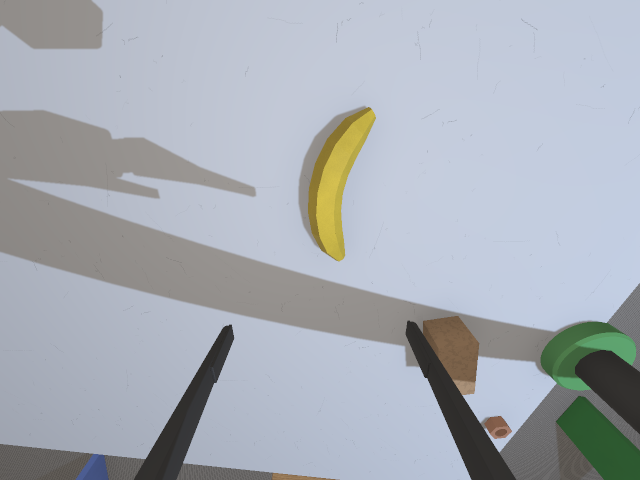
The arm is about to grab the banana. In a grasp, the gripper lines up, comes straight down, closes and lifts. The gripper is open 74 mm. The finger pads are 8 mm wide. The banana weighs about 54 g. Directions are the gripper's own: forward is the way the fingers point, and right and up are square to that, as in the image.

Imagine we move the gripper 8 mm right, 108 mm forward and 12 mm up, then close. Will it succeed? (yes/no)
no

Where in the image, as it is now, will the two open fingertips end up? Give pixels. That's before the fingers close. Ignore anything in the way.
(282, 222) and (374, 220)

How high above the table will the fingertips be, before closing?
33 mm
